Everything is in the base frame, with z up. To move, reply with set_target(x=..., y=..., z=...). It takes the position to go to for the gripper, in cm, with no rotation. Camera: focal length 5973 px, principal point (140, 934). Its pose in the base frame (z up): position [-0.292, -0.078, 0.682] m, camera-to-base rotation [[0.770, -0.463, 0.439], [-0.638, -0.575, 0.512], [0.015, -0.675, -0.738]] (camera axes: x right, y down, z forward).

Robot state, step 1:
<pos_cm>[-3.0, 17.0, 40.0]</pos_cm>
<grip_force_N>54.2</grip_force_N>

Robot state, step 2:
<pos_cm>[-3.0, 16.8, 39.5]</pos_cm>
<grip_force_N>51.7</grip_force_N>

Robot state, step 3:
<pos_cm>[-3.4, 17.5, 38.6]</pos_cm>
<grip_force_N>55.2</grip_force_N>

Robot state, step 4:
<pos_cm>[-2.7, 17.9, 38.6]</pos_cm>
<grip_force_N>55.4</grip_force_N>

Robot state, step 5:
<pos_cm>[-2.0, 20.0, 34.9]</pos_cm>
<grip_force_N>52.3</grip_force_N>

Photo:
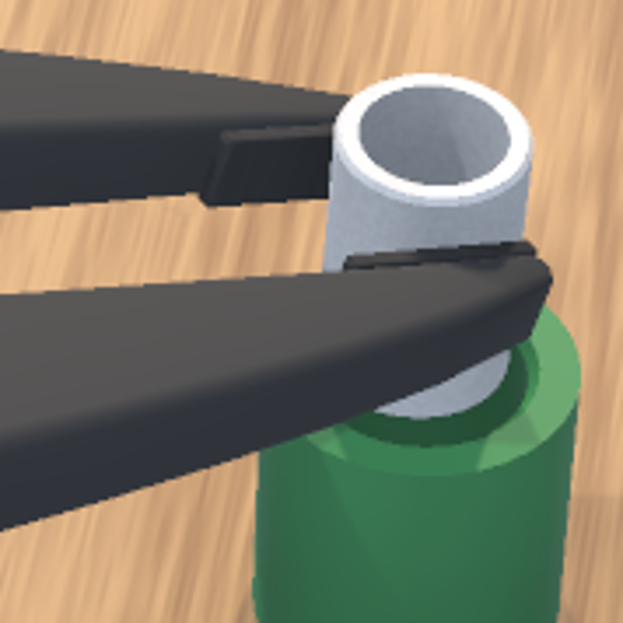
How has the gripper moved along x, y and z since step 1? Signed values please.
[1.0, 3.0, -5.1]
